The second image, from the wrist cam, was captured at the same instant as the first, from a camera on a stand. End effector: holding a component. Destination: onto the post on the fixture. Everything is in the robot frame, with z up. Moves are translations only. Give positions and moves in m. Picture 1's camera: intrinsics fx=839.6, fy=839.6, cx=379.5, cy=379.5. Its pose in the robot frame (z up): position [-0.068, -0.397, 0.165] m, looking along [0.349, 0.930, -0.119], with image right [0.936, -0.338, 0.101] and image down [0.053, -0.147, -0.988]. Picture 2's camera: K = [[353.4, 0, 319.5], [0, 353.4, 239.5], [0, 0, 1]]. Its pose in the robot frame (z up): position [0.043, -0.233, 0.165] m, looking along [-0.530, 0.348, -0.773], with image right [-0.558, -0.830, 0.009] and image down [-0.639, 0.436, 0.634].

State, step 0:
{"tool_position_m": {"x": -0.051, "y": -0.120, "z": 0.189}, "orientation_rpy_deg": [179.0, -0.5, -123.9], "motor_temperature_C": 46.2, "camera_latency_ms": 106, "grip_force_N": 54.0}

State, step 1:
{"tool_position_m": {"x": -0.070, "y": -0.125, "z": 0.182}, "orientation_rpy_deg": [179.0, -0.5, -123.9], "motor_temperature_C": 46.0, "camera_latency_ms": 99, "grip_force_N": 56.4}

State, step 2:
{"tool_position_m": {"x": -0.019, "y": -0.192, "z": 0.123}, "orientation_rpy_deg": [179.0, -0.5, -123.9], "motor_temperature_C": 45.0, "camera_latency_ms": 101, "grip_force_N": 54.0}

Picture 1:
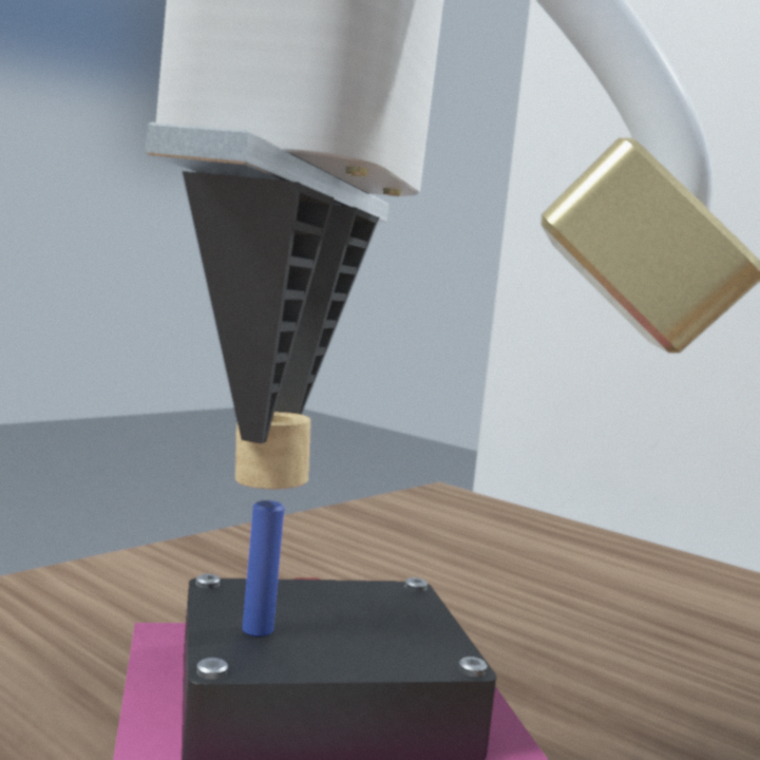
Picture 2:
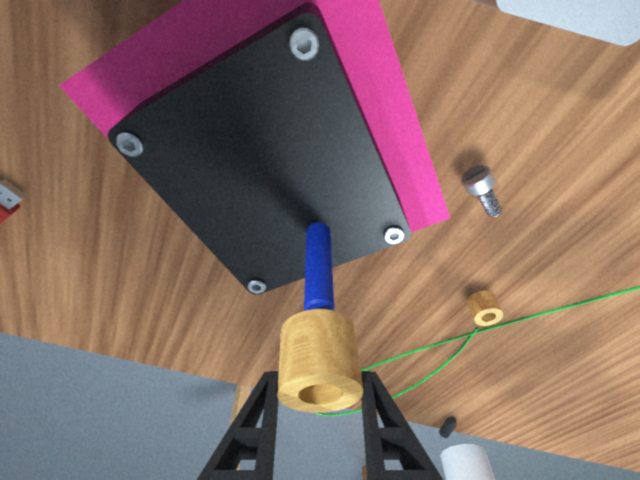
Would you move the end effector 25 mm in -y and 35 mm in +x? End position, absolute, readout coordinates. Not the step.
{"x": 0.016, "y": -0.217, "z": 0.123}

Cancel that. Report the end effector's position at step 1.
{"x": -0.070, "y": -0.125, "z": 0.182}
